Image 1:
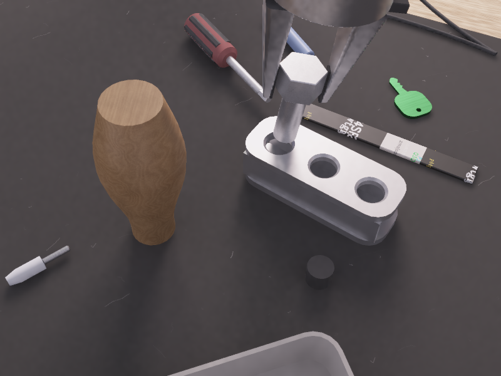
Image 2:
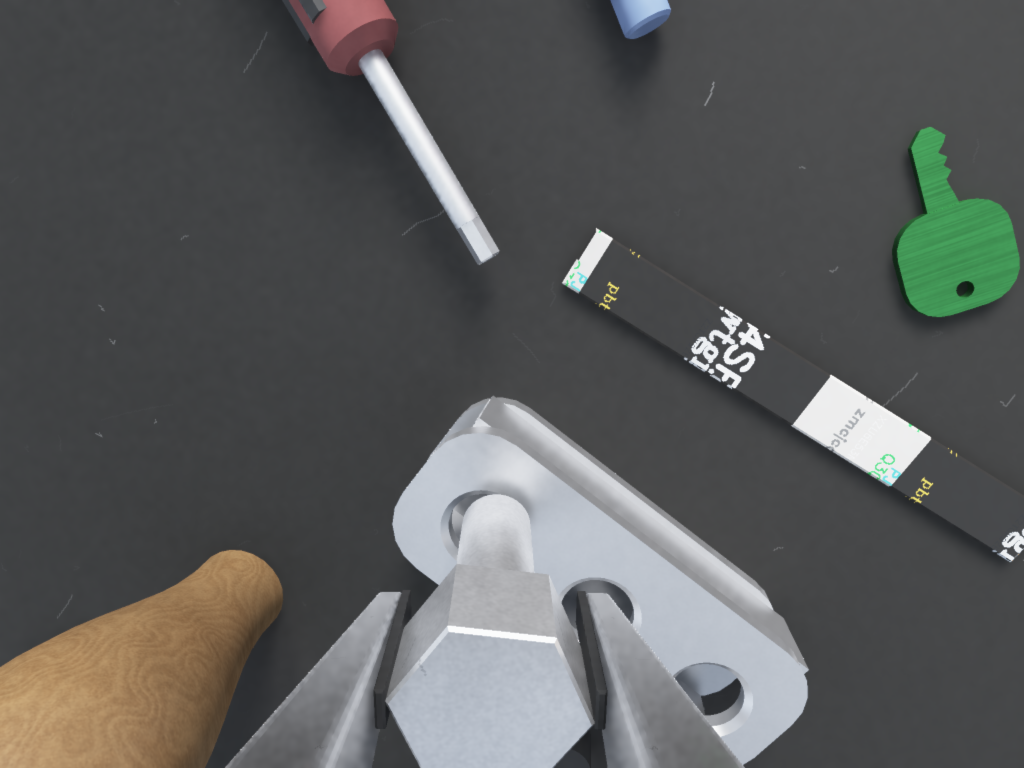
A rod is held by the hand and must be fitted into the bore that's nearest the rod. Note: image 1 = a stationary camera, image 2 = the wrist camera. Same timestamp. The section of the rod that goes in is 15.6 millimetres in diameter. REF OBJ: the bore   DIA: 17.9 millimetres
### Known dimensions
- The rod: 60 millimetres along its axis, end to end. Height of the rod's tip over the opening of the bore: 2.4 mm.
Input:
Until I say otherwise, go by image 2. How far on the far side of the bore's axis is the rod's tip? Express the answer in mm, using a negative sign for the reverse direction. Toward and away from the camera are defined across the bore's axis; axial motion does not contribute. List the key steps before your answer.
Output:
Image 2: leading end at (496, 522), bore at (483, 531)
Image 1: leading end at (284, 136), bore at (279, 143)
Let g be the gap along the axis, d the offset away from image 2's camera, and s the offset to the right in image 2
s ≈ 2.1 mm
In image 2 it looks -3.0 mm out along the axis: 0.47 g + 0.88 d - 0.01 s = -3.0
In image 1 it looks 4.8 mm out along the axis: 0.67 g - 0.73 d - 0.13 s = 4.8
Solving: g = 2.5 mm, d = -4.7 mm
Final answer: -4.7
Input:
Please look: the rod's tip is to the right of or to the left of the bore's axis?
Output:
right
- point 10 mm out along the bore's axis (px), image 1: (280, 132)
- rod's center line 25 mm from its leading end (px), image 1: (291, 109)
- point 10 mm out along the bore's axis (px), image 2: (476, 552)
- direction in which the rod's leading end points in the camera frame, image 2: [-0.01, -0.24, 0.97]
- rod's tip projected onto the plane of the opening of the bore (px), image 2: (497, 517)
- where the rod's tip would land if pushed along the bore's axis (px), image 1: (283, 138)
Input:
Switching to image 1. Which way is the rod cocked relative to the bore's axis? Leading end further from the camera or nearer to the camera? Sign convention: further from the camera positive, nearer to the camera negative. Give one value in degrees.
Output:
-1
